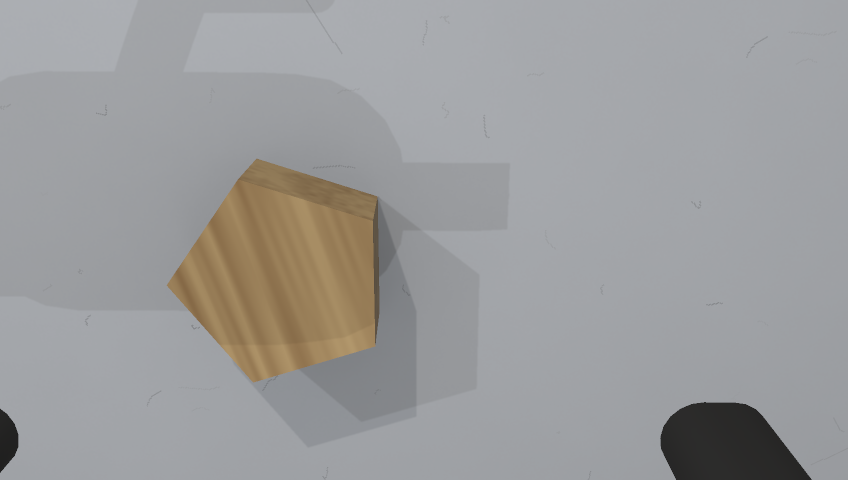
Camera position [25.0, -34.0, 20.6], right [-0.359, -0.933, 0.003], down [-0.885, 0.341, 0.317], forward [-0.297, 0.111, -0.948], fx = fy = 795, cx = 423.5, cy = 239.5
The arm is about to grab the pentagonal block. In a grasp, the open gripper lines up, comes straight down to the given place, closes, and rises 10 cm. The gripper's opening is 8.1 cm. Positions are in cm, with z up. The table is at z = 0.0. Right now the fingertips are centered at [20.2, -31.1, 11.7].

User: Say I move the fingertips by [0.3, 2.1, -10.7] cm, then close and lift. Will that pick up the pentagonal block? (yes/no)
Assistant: yes
